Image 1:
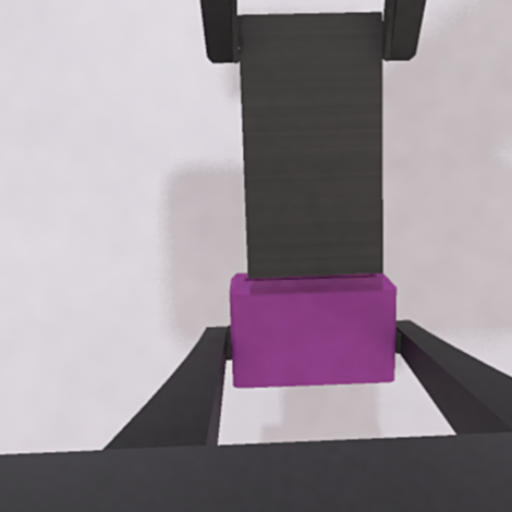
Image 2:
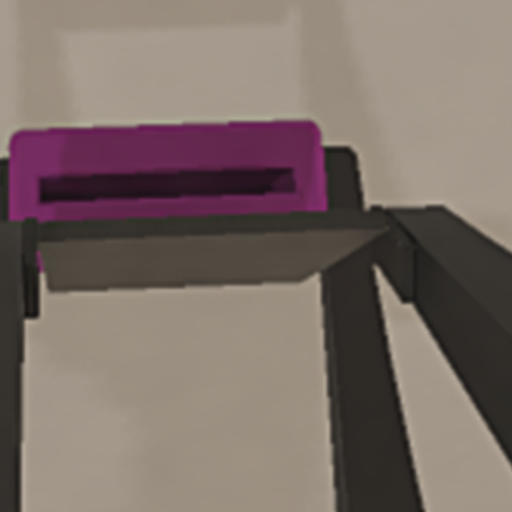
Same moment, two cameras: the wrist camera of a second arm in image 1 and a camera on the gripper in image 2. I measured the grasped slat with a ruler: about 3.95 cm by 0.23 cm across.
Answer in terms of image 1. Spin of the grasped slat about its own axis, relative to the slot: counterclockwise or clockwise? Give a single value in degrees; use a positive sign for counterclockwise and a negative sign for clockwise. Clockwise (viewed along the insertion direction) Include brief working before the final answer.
Across its tip, its midline runs from (247, 277) to (382, 272)
Matched to the slot, that would run from (247, 277) to (382, 272)
So it's rolled about 0°
=> 0
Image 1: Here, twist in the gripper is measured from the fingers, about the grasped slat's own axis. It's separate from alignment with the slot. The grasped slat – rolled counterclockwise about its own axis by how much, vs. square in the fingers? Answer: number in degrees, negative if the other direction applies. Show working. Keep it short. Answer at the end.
Across its tip, its midline runs from (247, 277) to (382, 272)
Square in the fingers, that would run from (247, 277) to (382, 272)
So it's rolled about 0°
=> 0
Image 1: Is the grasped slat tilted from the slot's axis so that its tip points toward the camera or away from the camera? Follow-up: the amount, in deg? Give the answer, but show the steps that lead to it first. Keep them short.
If it were straight, the grasped slat would be seen about 75° from end-on
It's seen about 79° from end-on
Its back end leans 79 - 75 = 4° away from the camera, so its tip points toward the camera
=> 4° toward
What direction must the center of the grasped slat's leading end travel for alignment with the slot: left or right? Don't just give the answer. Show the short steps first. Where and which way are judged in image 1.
Tip at (315, 275), slot at (309, 277)
Gap along the axis ≈ 4.6 mm
Pushed straight in, it lands at (315, 290)
Its miss has a component of 5.6 px right
Scale that way ≈ 3.27 px/mm
Offset = 5.6 / 3.27 = 1.7 mm
=> left
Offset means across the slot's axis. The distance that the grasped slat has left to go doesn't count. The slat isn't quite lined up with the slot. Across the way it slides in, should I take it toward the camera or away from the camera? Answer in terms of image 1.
away
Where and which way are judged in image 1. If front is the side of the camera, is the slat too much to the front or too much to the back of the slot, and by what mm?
Too much to the front, 15.1 mm.
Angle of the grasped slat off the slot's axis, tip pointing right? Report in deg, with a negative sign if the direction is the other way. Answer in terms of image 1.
1
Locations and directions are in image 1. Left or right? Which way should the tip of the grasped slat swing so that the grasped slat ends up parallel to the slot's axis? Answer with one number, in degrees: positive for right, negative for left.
-1
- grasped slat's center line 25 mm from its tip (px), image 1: (313, 189)
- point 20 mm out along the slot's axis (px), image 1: (309, 215)
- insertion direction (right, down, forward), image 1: [0.02, 0.98, 0.20]
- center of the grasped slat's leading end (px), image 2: (174, 280)
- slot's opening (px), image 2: (167, 184)
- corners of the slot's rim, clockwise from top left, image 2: (38, 176), (295, 166), (296, 193), (39, 202)
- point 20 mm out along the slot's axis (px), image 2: (176, 172)
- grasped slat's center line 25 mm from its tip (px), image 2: (185, 265)
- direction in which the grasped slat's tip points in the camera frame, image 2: [-0.03, 0.28, 0.96]
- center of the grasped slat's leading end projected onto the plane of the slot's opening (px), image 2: (172, 281)
